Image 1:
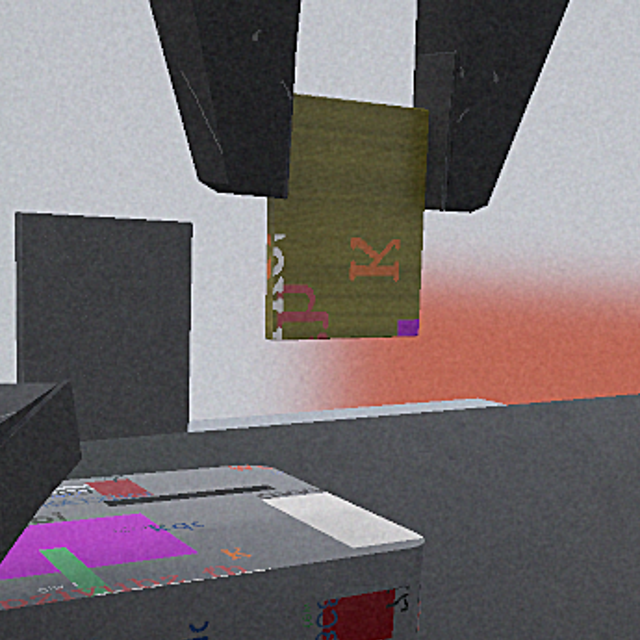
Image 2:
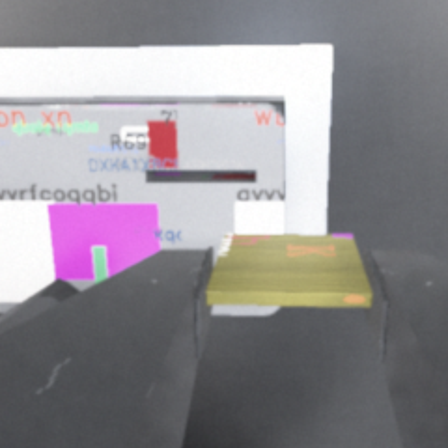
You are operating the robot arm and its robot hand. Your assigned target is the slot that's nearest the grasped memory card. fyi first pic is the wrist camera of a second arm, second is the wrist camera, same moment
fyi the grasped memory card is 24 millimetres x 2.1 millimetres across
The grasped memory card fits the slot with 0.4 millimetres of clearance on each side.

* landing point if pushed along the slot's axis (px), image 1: (337, 495)
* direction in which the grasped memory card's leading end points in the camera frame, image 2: [0.07, -0.34, 0.94]
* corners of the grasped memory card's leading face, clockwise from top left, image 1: (264, 339), (410, 334), (418, 336), (272, 340)
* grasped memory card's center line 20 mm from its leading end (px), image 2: (288, 272)
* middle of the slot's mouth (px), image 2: (200, 176)
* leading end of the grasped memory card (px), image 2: (288, 238)
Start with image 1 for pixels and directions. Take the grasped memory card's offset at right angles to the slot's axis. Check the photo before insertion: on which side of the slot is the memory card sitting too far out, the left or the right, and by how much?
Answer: The right, 20.4 mm
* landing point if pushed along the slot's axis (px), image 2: (286, 210)
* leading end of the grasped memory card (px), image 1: (344, 337)
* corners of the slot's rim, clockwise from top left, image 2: (145, 170), (256, 170), (256, 183), (145, 183)
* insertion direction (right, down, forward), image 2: [0.05, -0.34, 0.94]
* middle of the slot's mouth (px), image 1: (193, 495)
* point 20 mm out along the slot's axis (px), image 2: (189, 196)
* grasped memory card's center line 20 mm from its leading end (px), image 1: (349, 192)
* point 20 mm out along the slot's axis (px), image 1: (196, 353)
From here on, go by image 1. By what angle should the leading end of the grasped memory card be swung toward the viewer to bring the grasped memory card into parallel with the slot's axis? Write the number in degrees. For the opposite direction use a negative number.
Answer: 0
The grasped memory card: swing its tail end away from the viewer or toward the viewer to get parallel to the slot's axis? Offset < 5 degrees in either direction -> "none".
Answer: none
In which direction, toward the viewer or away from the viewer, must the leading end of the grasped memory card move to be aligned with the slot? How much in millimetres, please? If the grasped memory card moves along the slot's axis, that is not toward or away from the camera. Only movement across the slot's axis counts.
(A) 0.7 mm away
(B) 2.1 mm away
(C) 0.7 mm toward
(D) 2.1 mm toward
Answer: D
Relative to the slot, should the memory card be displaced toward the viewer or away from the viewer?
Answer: Toward the viewer
